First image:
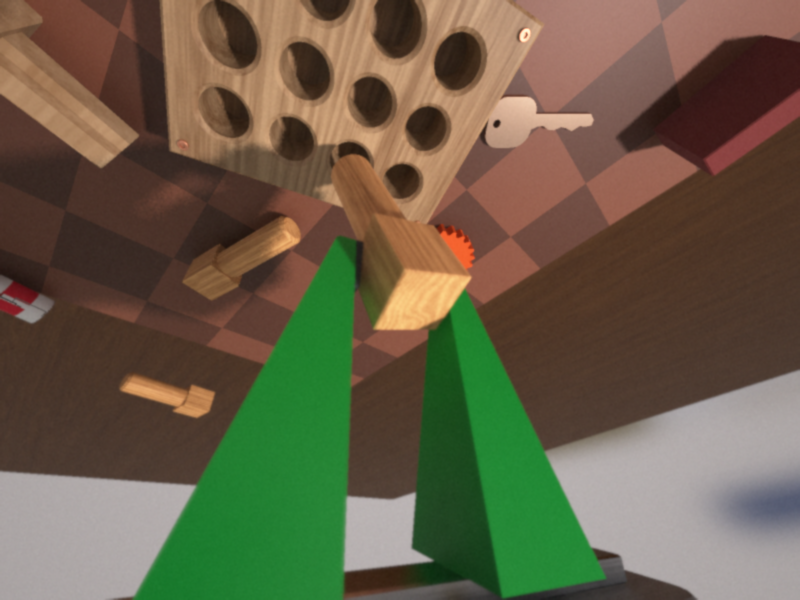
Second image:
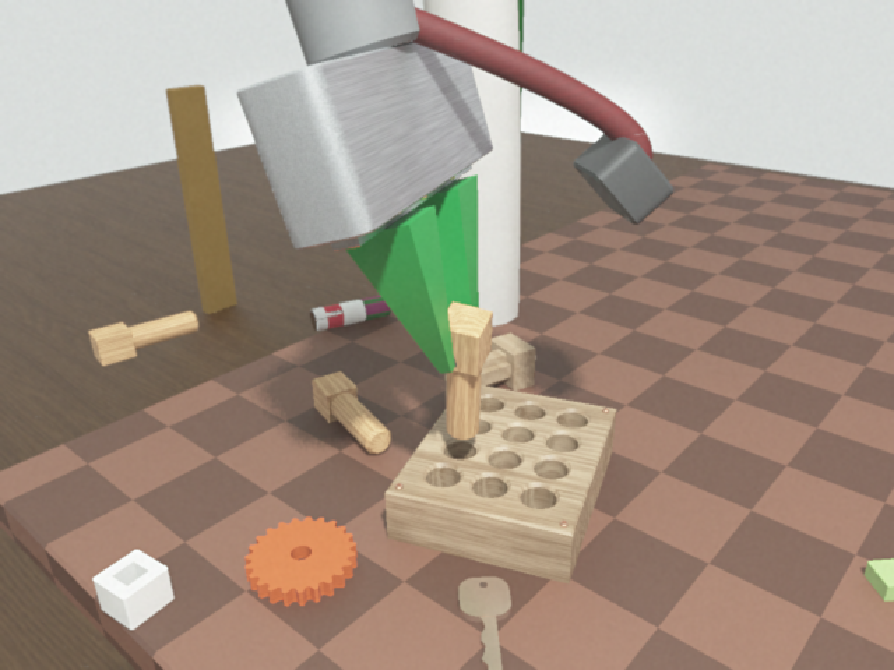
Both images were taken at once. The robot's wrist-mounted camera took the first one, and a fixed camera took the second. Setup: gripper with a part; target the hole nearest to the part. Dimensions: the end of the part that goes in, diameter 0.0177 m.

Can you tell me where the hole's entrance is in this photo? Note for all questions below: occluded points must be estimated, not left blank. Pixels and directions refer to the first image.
[350, 164]
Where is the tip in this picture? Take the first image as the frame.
[351, 174]
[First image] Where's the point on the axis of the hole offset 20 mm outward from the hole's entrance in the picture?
[350, 186]
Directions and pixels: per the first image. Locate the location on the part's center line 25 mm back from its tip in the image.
[367, 204]
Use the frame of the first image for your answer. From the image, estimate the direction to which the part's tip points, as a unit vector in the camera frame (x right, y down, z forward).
[-0.34, -0.70, 0.63]
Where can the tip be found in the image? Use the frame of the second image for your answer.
[462, 429]
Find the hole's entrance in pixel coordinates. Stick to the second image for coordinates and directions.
[460, 448]
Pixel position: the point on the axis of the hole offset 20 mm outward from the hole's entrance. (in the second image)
[460, 417]
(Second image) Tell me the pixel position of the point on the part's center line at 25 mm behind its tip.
[463, 397]
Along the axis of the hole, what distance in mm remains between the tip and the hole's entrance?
12.3 mm
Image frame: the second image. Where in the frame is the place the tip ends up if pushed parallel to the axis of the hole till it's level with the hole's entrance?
[462, 448]
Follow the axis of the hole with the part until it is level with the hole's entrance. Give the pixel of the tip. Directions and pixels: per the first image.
[351, 160]
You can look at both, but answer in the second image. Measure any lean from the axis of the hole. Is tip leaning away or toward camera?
away
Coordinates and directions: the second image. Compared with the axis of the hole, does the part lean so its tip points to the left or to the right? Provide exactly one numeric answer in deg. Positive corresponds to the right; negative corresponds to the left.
-1
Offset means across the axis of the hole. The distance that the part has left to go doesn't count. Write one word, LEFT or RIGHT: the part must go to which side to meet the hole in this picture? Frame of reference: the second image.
LEFT
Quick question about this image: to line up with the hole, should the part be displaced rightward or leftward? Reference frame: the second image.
It should be displaced leftward.
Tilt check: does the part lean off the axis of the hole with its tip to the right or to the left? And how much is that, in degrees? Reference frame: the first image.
14° left
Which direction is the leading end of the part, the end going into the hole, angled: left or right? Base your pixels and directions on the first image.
left
